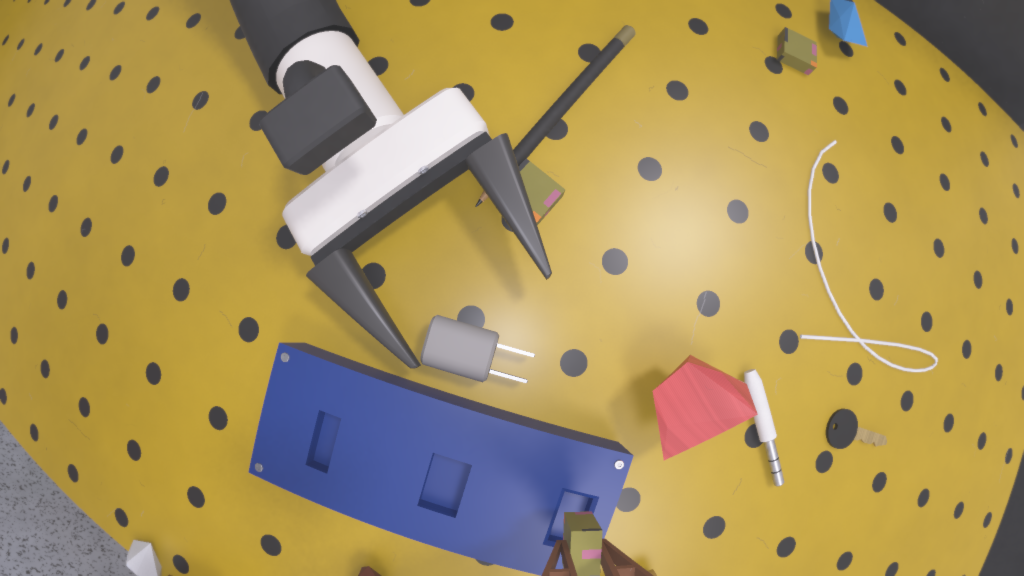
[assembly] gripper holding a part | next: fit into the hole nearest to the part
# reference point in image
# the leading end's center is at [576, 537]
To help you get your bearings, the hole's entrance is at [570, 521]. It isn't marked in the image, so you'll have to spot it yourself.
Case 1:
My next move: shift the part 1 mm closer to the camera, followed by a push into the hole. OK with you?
No. That move goes the wrong way. Swing the part's back end 4° farther from the camera, pivoting on its leading end. Twist it 16° clockwise, as seen from its back end. Move the part 1 mm farther from the camera. Then push it straight in.
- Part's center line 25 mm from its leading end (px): [585, 559]
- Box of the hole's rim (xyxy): [547, 492, 594, 548]
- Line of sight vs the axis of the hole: 23°
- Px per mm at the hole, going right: 2.2
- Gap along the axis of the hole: 22 mm
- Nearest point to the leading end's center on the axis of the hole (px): [577, 539]
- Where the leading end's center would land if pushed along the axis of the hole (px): [570, 519]
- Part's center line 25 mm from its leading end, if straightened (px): [585, 563]
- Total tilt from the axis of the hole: 4°
